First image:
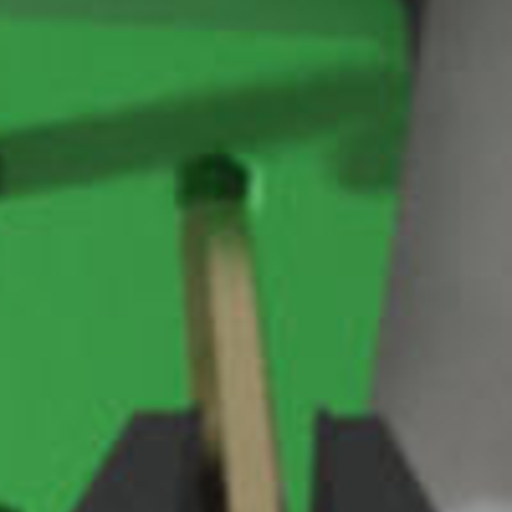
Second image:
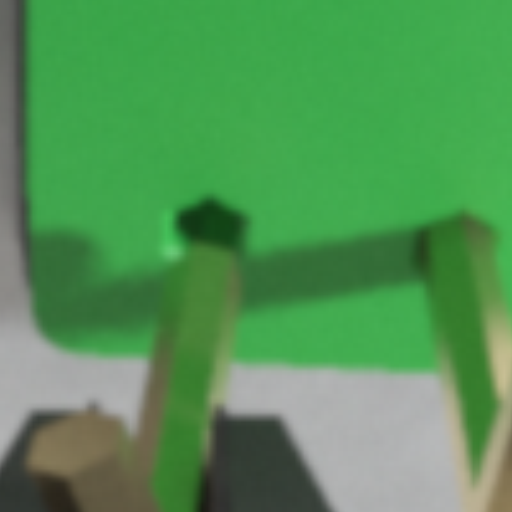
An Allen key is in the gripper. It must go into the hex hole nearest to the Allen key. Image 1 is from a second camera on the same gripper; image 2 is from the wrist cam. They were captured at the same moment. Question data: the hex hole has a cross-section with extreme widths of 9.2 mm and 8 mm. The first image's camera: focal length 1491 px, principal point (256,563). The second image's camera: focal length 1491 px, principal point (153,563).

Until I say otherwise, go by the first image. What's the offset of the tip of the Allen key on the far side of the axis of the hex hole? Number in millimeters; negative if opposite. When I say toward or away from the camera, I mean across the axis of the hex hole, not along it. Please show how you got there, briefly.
The first image: tip at (216,223), hex hole at (217,189)
The second image: tip at (205,272), hex hole at (205,235)
Let g be the gap along the axis, d the offset away from the first image's camera, and s the offset to the right in the first image
s ≈ 0.1 mm
In the first image it looks 3.7 mm out along the axis: 0.56 g + 0.83 d = 3.7
In the second image it looks 4.1 mm out along the axis: 0.58 g - 0.81 d - 0.09 s = 4.1
Solving: g = 6.9 mm, d = -0.2 mm
Answer: -0.2

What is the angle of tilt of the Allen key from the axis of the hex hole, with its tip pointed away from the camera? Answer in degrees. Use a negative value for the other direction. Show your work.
If it were straight, the Allen key would be seen about 35° from end-on
It's seen about 40° from end-on
Its back end leans 40 - 35 = 5° farther from the camera, so its tip points closer to the camera
Answer: -5

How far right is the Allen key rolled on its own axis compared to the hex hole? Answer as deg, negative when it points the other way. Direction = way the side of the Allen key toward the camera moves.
-21

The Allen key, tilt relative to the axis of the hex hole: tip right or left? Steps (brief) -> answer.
Tip at (216,223)
30 mm back along its center line: (234,421)
If it were straight, that would be at (205,403)
The difference has a component of 31.1 px right
At about 10.16 px/mm, that's 31.1 / 10.16 = 3.1 mm
Its back end leans asin(3.1 / 30) = 6° that way, so its tip points left
Answer: left

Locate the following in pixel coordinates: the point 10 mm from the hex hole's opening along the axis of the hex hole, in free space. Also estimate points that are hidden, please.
(214,241)

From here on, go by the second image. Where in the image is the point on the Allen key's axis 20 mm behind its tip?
(188,374)

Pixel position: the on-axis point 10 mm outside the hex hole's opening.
(206,288)

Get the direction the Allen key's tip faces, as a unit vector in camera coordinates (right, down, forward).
[0.11, -0.68, 0.73]

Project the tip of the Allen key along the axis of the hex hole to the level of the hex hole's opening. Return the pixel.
(205,236)

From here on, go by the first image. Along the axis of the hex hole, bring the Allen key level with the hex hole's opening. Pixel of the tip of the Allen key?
(218,187)
